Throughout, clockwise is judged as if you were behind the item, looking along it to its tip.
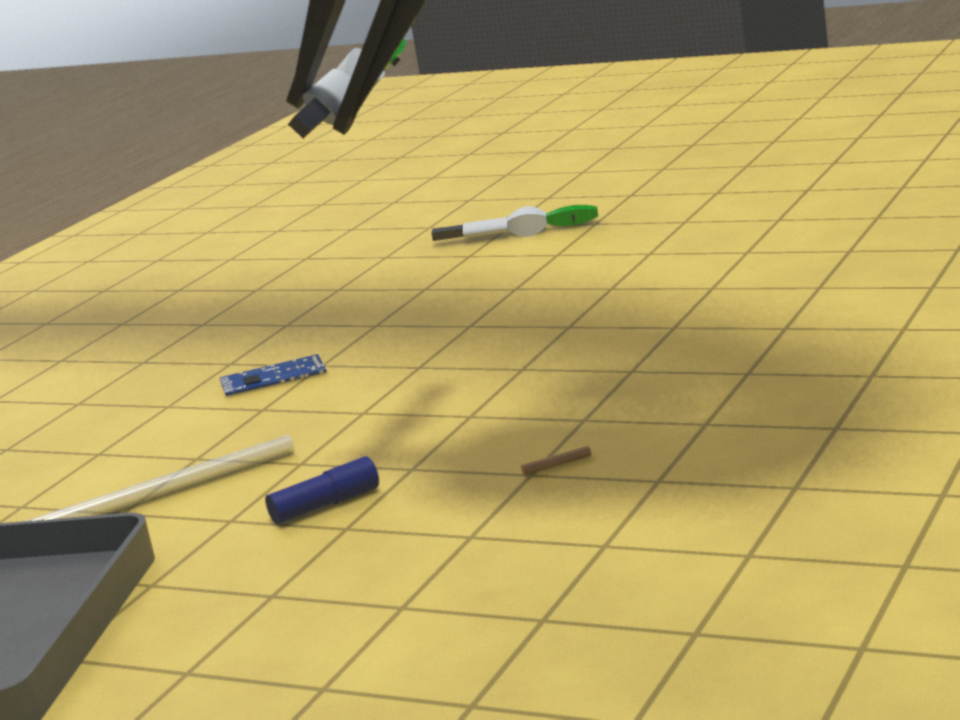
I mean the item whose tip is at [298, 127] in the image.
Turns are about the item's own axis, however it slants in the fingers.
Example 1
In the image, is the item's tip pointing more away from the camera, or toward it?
toward
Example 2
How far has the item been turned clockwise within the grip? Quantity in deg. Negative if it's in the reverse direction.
-16
